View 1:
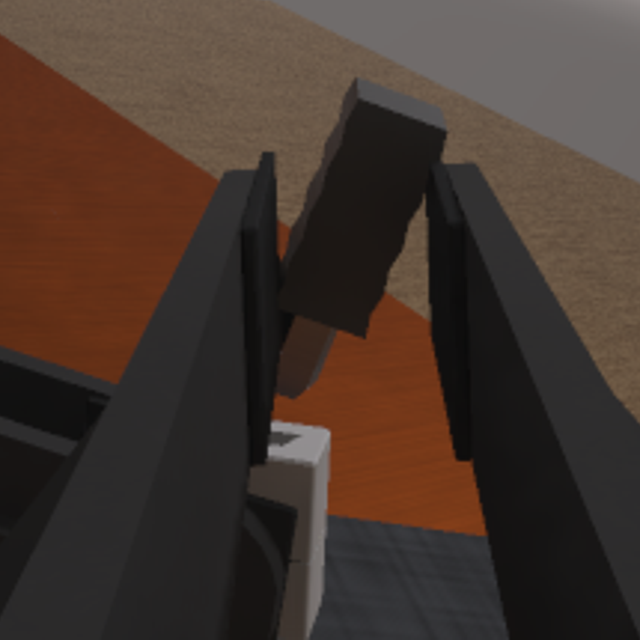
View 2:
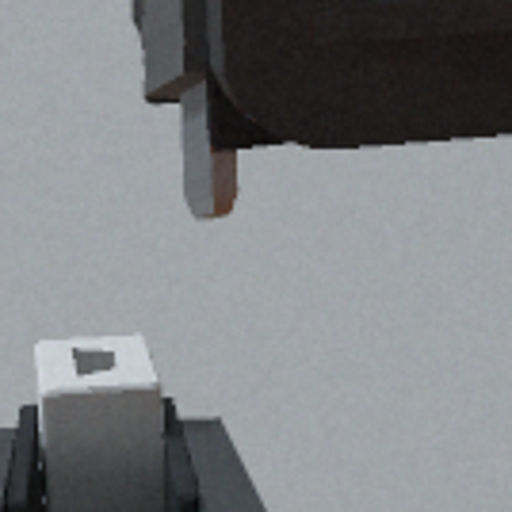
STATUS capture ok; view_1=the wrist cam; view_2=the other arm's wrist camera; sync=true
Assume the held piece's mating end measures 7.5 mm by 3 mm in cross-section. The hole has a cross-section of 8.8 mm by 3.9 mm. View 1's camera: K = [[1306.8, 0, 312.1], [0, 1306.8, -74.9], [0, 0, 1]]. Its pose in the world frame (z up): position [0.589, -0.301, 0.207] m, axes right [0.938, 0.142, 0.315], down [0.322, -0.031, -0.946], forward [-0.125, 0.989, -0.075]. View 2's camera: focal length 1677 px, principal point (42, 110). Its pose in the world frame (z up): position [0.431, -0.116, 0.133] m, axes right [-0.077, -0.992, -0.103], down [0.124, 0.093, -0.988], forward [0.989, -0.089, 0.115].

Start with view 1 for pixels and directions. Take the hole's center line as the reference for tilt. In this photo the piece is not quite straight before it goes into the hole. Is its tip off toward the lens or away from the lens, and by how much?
Away from the lens, 6°
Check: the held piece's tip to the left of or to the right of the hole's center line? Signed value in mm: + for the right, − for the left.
2
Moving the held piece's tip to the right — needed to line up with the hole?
No
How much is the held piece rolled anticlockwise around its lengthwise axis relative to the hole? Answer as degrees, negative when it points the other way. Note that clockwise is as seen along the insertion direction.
14
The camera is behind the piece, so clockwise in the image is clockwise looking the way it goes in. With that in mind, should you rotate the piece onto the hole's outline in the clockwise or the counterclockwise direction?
Rotate it in the clockwise direction.
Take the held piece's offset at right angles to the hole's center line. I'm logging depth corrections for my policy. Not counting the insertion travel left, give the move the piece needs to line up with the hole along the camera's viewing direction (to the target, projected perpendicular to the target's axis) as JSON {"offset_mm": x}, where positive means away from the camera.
{"offset_mm": 13}
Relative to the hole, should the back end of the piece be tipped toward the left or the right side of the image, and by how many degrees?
Toward the left side, 18 degrees
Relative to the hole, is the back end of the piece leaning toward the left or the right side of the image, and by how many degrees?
Toward the right side, 18 degrees
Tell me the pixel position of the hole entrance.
(266, 436)
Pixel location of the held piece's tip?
(282, 391)
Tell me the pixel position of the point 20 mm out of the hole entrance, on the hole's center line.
(273, 289)
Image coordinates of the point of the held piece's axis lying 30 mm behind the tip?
(372, 173)
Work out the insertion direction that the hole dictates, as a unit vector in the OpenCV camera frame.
[-0.05, 1.00, 0.07]
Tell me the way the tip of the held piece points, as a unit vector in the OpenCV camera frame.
[-0.36, 0.92, 0.16]
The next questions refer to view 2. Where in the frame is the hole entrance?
(95, 360)
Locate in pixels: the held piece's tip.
(214, 216)
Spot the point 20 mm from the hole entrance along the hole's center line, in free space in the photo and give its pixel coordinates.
(85, 142)
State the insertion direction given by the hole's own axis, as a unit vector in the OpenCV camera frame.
[0.05, 0.99, 0.15]
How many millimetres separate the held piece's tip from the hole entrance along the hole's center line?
12 mm
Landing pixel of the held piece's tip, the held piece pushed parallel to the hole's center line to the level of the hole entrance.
(219, 339)
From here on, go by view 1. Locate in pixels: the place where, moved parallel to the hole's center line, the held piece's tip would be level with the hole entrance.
(278, 484)
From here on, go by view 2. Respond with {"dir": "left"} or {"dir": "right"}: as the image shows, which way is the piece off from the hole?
{"dir": "right"}
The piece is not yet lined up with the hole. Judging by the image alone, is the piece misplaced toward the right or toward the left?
Toward the right
